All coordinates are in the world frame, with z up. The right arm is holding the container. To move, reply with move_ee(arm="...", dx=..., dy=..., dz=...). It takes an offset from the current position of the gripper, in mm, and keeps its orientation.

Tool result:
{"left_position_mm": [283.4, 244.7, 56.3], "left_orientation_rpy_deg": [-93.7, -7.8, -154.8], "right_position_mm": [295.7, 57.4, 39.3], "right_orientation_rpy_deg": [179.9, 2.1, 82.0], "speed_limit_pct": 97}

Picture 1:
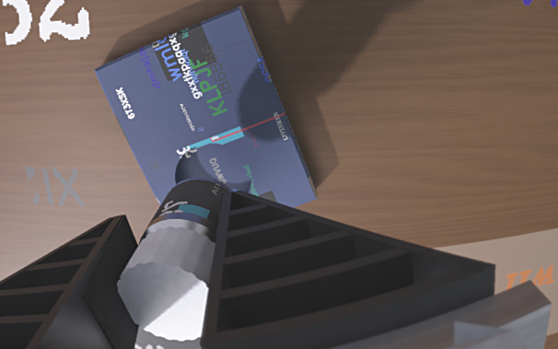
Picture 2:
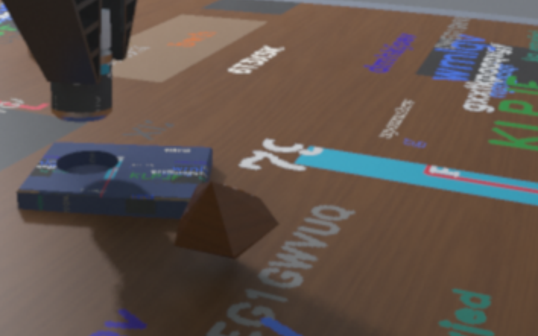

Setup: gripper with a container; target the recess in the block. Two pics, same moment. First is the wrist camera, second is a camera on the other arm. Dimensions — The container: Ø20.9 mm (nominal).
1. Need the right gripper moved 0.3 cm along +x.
move_ee(arm="right", dx=3.0, dy=0.0, dz=0.0)
